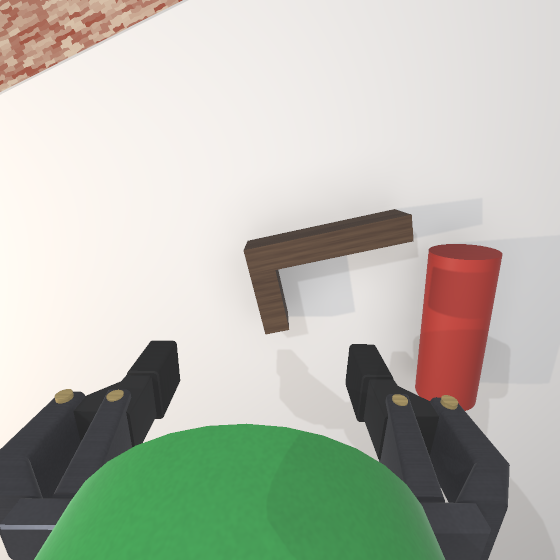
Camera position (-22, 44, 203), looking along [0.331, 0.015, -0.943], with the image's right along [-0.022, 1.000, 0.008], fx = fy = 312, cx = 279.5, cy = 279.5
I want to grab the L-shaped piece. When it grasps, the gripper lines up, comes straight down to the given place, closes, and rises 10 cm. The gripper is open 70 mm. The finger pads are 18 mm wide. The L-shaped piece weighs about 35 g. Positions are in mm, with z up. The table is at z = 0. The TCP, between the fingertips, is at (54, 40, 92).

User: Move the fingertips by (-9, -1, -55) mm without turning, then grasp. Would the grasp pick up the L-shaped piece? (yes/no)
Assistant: no

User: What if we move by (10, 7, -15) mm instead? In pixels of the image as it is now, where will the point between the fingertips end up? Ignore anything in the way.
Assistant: (278, 362)

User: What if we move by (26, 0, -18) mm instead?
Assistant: (264, 386)

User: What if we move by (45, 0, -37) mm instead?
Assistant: (265, 392)

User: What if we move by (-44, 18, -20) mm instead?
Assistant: (307, 249)

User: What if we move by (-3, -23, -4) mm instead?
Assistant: (209, 351)

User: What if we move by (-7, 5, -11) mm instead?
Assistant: (275, 336)

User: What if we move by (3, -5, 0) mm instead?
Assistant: (252, 368)

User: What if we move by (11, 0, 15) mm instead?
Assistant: (261, 410)
